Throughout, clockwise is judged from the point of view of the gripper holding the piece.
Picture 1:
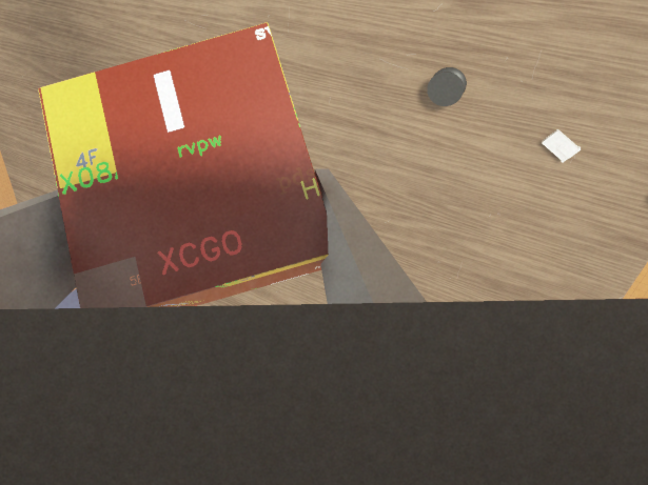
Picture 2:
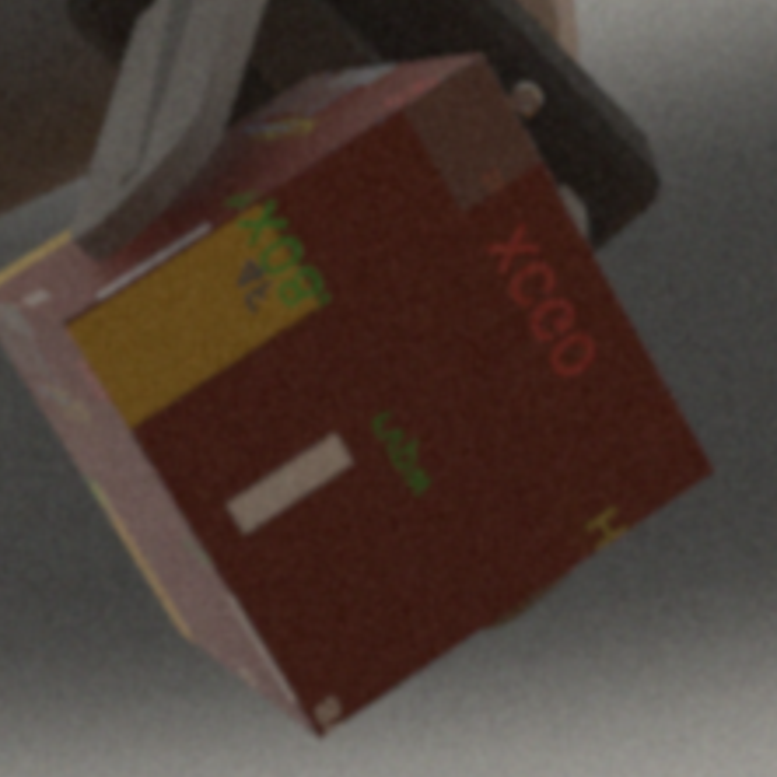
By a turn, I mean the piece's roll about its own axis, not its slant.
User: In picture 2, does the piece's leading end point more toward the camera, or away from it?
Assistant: toward
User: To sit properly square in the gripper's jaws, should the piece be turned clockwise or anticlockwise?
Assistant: clockwise
